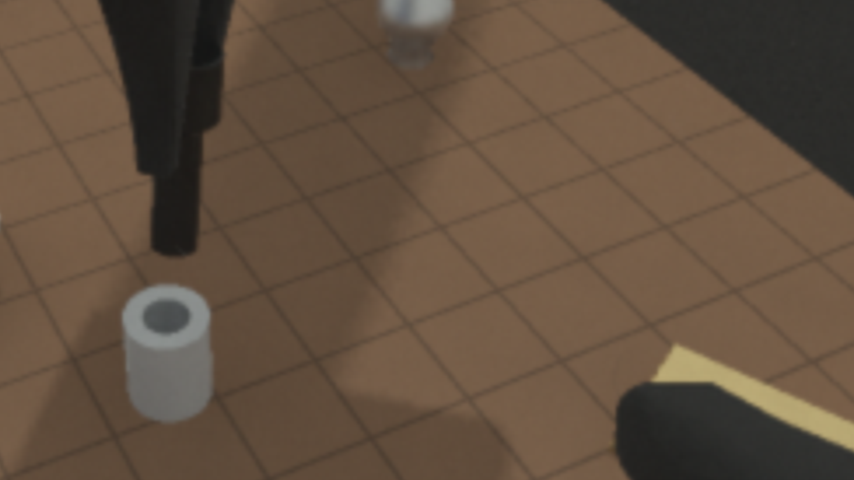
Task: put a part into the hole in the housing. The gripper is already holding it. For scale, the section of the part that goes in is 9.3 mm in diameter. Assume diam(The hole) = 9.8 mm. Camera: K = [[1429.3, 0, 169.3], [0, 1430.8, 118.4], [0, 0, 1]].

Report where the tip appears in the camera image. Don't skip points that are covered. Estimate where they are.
(174, 244)
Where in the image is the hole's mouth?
(166, 316)
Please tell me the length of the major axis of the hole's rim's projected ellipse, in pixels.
48 px
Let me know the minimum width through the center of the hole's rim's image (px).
35 px
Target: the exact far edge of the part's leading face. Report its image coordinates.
(173, 232)
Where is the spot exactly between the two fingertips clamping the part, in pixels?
(175, 144)
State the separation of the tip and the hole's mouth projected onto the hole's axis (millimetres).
20 mm
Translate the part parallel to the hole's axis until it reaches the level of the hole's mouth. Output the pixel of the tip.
(177, 318)
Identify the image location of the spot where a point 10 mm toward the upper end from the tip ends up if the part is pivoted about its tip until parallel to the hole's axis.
(172, 206)
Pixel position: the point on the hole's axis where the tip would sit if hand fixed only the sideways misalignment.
(162, 242)
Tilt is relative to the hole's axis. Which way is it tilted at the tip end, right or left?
left
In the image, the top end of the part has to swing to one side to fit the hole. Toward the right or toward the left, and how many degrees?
Toward the left, 4.5°
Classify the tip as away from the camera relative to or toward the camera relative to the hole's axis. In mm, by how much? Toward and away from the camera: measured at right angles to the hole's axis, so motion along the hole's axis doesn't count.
Toward, 1 mm
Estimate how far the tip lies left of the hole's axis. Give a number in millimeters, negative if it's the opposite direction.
-2
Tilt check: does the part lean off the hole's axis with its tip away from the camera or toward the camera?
Toward
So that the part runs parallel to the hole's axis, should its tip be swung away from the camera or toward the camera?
Away
